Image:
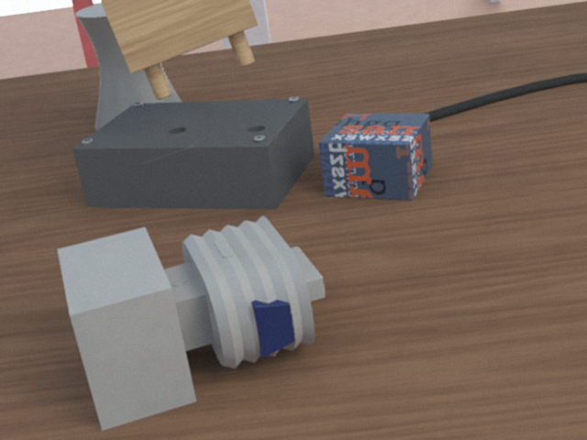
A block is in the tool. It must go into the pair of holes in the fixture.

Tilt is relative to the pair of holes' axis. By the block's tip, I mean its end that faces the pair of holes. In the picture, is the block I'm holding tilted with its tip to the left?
No
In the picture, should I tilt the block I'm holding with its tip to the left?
Yes
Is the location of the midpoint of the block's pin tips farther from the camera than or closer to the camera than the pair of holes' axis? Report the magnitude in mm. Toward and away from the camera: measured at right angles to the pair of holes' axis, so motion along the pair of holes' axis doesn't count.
Closer, 5 mm
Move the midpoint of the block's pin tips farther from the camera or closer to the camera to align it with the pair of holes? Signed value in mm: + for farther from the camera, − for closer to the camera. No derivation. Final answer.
5
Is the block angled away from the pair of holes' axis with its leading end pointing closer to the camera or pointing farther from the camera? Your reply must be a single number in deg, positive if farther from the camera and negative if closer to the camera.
-6.2
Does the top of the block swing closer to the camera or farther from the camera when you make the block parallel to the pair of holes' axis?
Closer
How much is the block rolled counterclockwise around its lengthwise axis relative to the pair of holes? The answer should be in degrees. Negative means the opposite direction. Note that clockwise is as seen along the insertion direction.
31.4
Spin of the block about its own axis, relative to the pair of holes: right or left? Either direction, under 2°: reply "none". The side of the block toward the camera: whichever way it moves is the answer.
Right
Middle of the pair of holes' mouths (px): [216, 129]
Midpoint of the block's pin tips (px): [206, 80]
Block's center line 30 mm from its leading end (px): [181, 17]
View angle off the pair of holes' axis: 71.7°
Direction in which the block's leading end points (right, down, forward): [0.33, 0.88, 0.33]
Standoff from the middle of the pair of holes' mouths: 26 mm
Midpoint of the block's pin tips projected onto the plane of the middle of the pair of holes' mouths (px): [215, 133]
